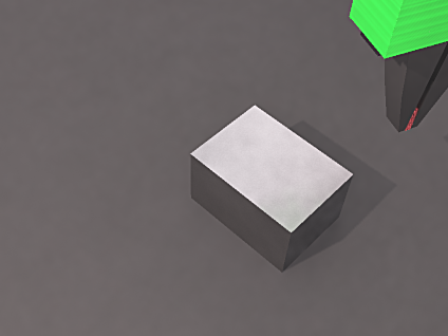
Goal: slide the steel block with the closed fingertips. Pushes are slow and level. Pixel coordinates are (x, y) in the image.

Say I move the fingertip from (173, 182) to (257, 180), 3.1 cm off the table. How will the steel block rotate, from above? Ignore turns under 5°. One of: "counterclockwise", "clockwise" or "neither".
clockwise
